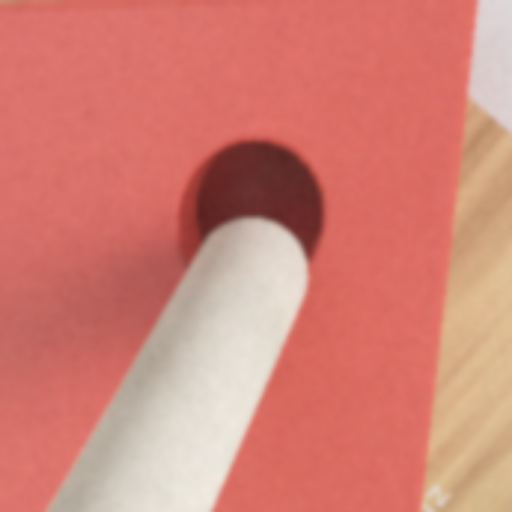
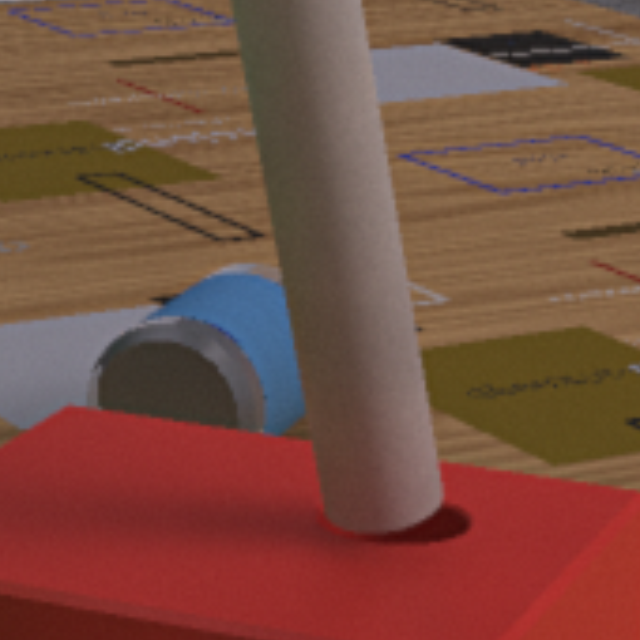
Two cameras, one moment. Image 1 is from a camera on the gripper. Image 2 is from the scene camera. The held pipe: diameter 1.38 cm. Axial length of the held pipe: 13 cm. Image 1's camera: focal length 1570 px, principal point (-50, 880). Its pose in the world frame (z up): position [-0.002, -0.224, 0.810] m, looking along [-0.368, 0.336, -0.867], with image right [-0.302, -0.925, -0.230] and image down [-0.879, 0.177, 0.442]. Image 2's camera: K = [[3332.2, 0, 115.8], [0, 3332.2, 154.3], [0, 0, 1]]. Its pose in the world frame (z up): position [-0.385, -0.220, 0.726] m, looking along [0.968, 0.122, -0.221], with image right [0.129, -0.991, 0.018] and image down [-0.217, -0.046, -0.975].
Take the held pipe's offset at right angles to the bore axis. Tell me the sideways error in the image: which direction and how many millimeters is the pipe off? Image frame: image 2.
Left, 1.2 mm
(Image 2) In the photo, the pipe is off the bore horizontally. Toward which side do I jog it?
The right side
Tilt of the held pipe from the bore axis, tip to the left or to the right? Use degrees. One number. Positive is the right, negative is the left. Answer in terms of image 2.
11
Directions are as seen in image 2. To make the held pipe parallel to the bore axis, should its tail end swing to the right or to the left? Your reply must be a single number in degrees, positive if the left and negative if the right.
-11
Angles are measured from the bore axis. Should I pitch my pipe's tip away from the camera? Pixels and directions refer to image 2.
No.
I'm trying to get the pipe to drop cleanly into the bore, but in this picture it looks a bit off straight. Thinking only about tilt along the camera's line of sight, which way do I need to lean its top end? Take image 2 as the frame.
Away from the camera
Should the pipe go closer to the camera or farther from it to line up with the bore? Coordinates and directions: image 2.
Farther
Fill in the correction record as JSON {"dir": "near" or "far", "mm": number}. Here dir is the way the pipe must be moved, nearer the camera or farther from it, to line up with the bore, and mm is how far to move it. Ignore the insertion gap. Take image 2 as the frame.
{"dir": "far", "mm": 6.1}
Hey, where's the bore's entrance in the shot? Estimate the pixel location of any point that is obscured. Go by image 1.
(248, 219)
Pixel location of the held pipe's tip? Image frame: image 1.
(250, 276)
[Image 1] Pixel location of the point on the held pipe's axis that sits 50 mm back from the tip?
(155, 462)
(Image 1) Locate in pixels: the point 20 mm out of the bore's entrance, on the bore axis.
(236, 233)
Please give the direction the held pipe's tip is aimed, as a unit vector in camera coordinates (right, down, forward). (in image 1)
[0.32, -0.64, 0.70]
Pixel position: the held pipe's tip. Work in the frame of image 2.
(383, 501)
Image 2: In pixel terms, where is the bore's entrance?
(393, 517)
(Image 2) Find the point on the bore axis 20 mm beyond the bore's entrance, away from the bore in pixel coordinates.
(399, 353)
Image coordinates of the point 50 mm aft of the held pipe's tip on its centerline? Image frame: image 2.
(314, 106)
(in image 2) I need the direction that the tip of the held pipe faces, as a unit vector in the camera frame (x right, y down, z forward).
[0.18, 0.90, 0.39]
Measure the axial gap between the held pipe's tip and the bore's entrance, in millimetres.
4.0 mm
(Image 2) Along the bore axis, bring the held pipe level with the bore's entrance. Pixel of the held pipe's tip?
(382, 534)
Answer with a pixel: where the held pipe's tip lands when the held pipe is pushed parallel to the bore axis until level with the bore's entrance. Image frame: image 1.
(252, 273)
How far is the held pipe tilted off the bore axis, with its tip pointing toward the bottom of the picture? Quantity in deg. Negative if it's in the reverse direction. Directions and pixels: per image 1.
-14
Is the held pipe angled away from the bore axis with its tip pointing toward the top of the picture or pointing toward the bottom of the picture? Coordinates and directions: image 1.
up
